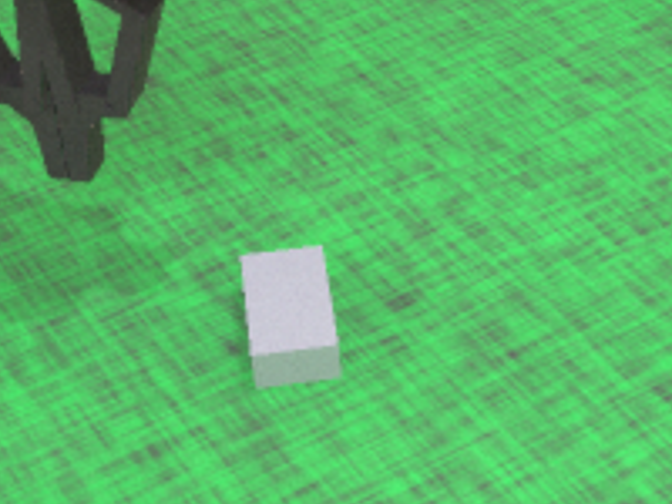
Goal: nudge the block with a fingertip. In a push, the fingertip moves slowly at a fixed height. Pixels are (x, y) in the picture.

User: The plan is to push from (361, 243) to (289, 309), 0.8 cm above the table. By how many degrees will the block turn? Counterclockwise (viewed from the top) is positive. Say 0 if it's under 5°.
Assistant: 37
